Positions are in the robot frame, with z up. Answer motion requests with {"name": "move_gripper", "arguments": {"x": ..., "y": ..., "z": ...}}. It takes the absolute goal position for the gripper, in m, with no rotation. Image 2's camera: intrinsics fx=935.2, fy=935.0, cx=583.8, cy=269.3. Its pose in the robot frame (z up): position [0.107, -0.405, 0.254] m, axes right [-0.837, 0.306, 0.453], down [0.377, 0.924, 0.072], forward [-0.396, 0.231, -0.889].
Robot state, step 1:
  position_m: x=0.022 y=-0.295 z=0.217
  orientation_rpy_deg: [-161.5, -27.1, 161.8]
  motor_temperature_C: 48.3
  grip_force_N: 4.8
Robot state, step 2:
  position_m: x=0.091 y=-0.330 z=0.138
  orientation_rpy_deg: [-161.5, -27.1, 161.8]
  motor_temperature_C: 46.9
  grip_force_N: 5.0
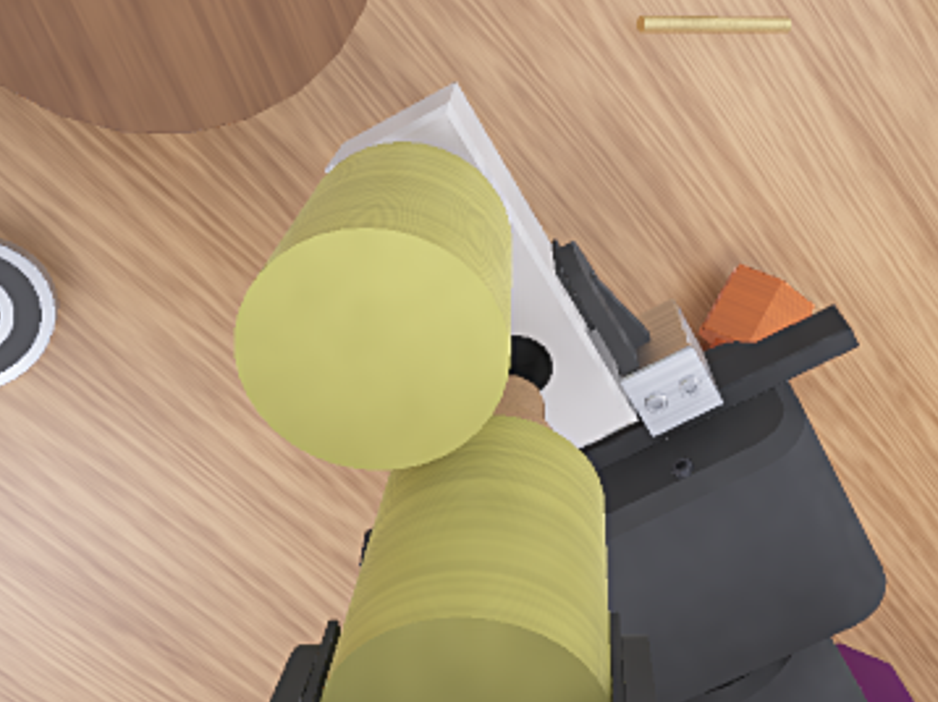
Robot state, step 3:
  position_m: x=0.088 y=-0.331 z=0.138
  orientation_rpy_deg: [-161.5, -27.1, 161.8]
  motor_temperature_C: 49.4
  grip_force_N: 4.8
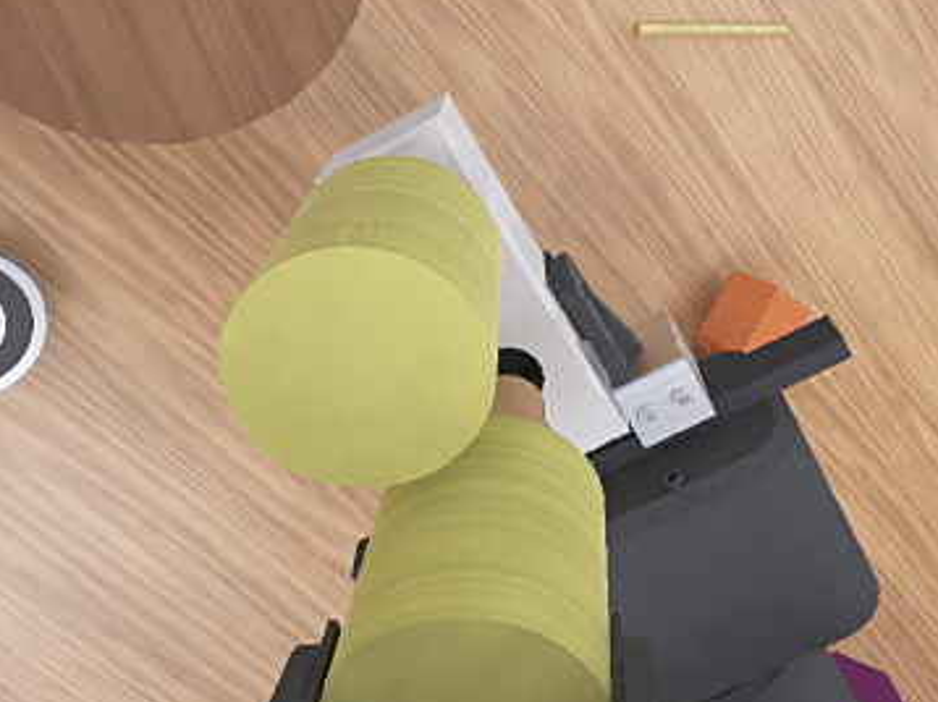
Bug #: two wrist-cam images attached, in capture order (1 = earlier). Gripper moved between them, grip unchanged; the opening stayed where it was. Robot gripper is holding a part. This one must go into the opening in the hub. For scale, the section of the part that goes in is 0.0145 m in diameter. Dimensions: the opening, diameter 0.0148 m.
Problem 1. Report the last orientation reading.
[-161.5, -27.1, 161.8]

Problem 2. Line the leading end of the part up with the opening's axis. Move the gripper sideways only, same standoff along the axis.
{"name": "move_gripper", "arguments": {"x": 0.088, "y": -0.331, "z": 0.138}}
